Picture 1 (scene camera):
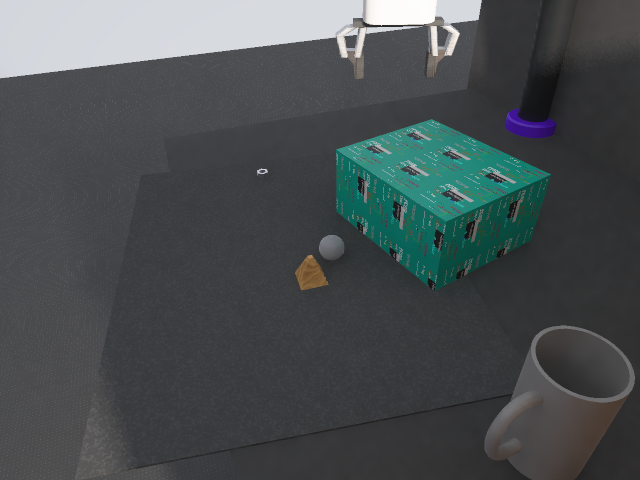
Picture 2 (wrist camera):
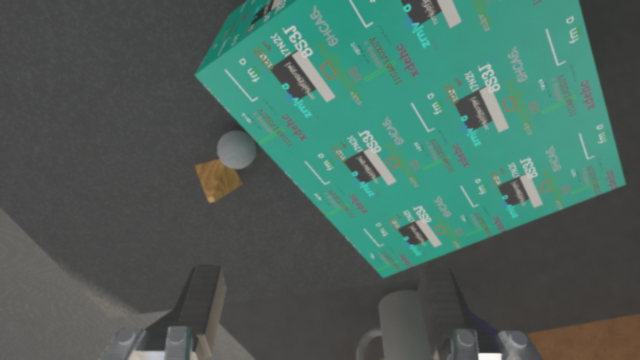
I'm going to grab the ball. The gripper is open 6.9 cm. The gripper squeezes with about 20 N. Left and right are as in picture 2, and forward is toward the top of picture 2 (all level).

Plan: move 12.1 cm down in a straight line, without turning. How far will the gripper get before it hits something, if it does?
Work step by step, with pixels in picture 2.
Path of the gripper's tip: (321, 278) to (322, 107)
Height above the table: 20.2 cm to 8.0 cm
After 10.5 cm, a finger hits the box at (400, 112).
Answer: About 10.5 cm
